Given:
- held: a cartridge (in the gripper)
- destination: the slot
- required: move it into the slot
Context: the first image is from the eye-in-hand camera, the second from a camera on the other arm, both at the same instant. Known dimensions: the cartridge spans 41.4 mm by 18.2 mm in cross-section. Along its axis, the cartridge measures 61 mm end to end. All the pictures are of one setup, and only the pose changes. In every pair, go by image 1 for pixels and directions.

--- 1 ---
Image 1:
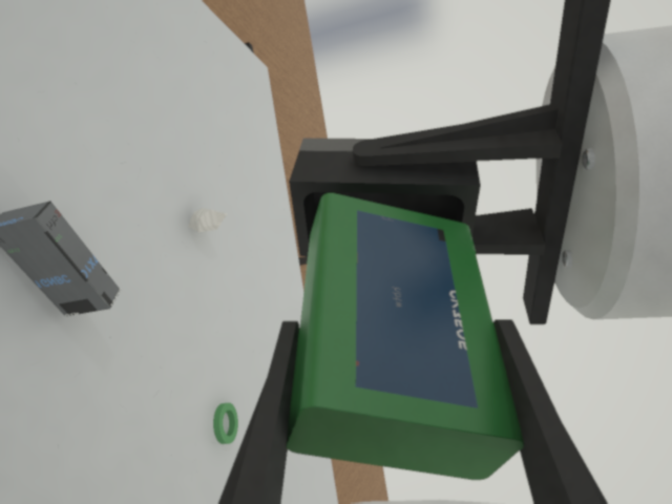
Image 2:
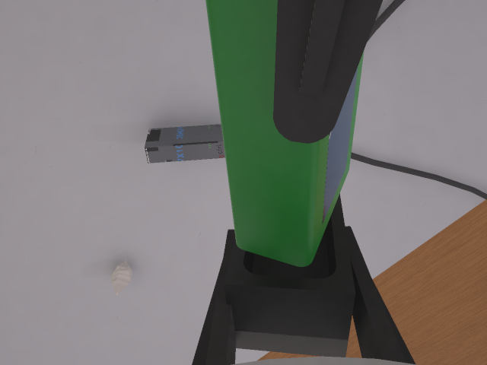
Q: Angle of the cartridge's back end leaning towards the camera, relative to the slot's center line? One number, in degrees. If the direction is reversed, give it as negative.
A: 0.2
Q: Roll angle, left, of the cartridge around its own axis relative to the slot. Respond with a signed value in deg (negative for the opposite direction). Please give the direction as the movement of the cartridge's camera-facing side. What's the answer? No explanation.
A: -17.7
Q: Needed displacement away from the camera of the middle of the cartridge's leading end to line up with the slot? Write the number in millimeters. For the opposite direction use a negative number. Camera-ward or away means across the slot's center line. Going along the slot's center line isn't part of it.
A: 2
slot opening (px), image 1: (382, 223)

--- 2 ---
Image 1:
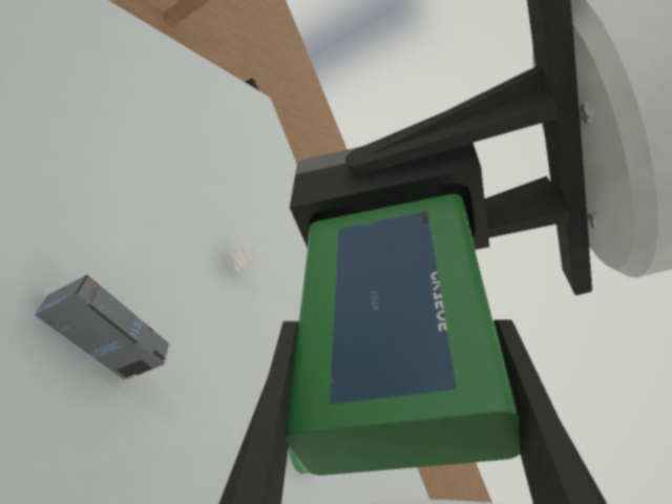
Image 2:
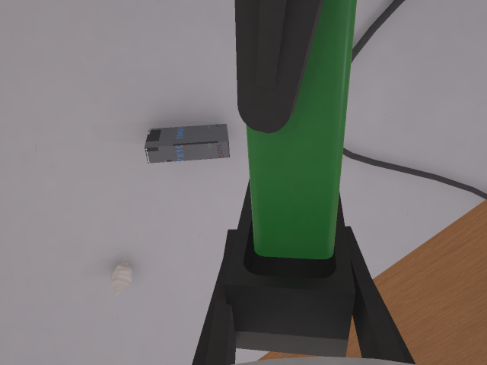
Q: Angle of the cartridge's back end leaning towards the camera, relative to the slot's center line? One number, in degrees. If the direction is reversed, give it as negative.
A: -0.1
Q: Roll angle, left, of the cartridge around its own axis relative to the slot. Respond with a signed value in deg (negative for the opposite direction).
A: 0.0
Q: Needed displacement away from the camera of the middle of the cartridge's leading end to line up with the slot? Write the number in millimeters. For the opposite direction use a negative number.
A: 1
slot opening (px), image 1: (392, 228)

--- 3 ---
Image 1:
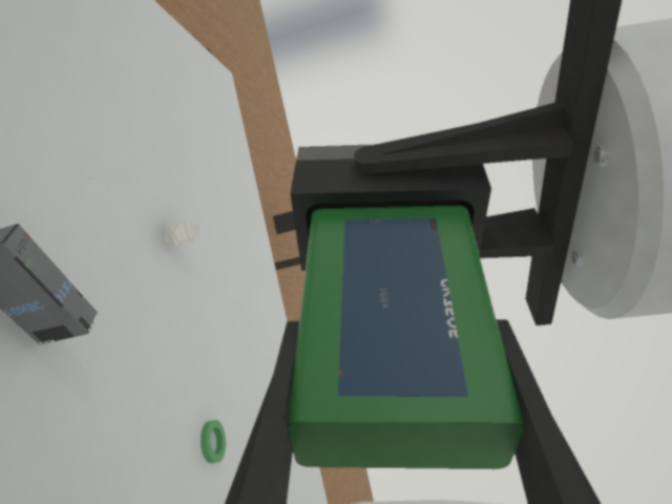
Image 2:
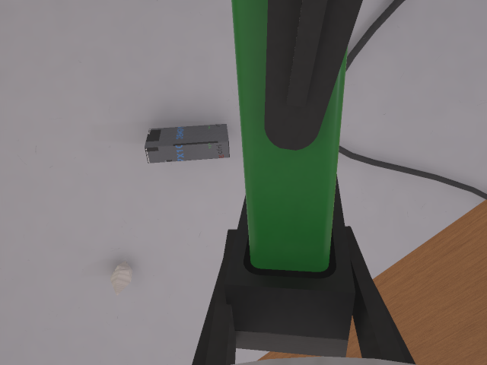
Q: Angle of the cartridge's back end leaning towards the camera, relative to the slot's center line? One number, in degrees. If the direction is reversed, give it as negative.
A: 0.0
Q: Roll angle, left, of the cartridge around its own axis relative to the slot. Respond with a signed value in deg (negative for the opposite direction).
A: 0.0
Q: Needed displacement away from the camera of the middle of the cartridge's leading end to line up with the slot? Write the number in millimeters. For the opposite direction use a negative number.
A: 0
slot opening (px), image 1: (388, 233)

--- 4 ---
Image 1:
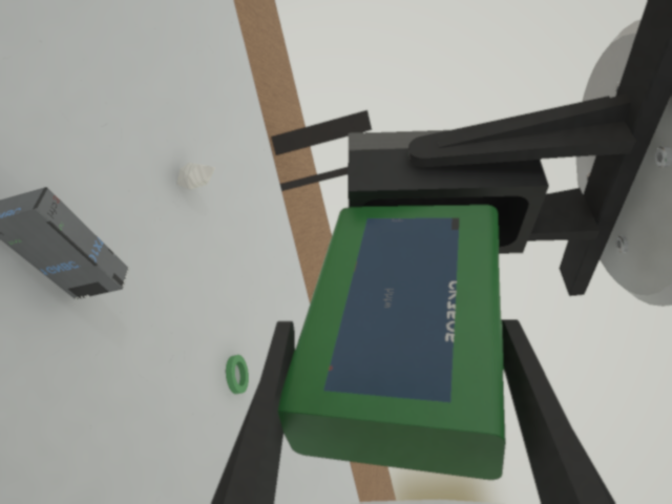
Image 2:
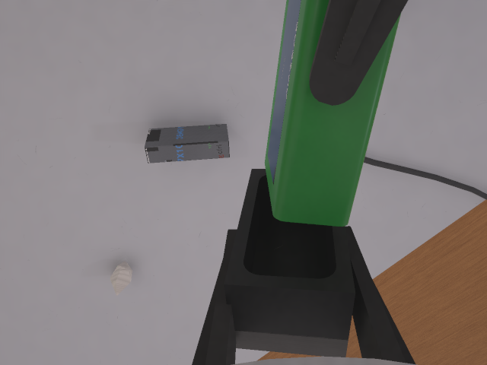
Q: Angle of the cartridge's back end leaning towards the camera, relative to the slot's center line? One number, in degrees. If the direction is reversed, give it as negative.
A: 9.8
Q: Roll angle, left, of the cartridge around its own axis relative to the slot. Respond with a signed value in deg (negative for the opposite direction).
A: 7.9
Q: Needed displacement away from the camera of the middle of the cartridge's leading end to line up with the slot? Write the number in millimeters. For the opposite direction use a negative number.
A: 3
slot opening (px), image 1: (441, 224)

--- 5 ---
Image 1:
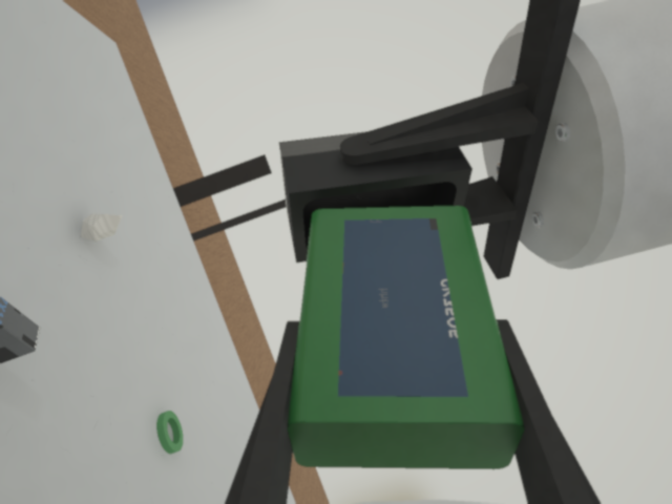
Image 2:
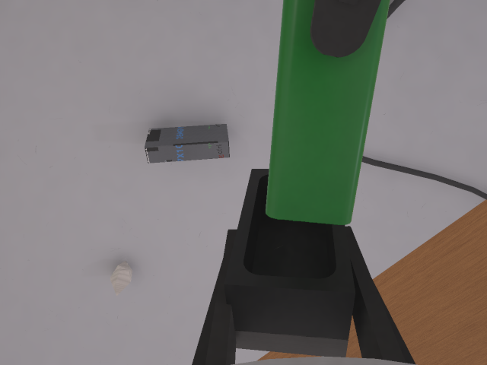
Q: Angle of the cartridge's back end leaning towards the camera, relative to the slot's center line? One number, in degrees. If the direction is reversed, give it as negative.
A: 8.8
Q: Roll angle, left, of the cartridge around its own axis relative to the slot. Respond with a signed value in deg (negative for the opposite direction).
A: 2.3
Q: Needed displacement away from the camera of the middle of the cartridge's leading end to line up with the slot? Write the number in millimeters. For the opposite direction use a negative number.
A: 3
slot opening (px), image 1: (379, 218)
